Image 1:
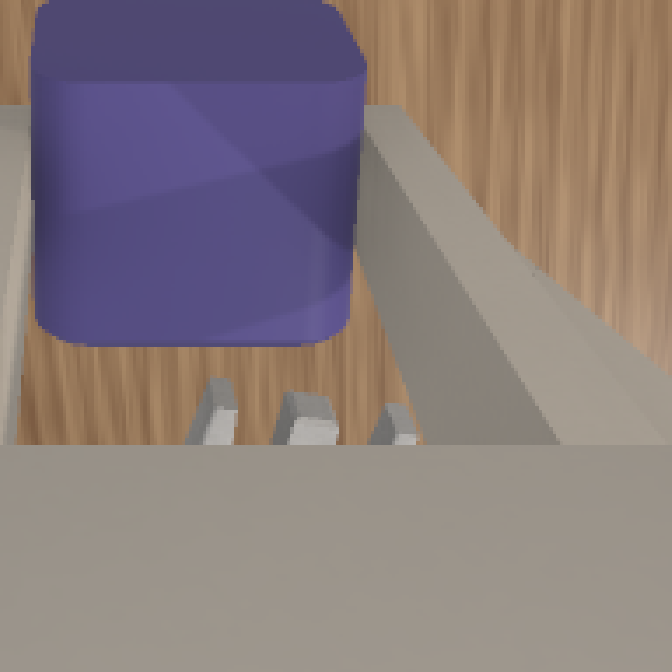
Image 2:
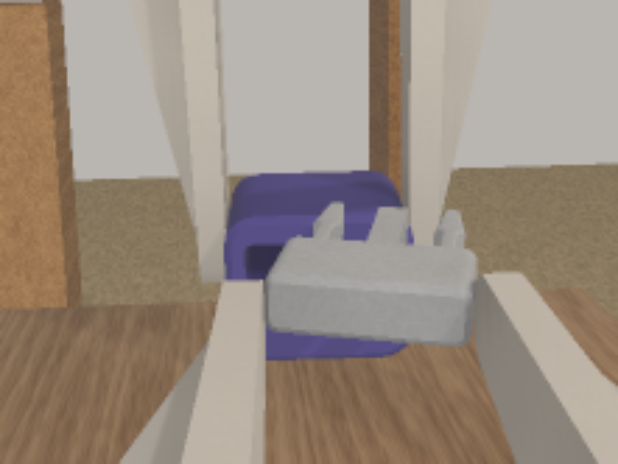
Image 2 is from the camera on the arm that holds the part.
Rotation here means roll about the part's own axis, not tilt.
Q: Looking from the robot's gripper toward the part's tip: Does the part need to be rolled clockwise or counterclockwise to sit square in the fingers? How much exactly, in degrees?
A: counterclockwise, 2 deg

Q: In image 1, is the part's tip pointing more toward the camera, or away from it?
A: toward

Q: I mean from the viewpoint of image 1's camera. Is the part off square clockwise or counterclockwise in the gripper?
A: counterclockwise

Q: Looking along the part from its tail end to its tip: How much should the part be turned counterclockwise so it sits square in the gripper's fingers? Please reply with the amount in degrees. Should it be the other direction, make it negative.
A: 2
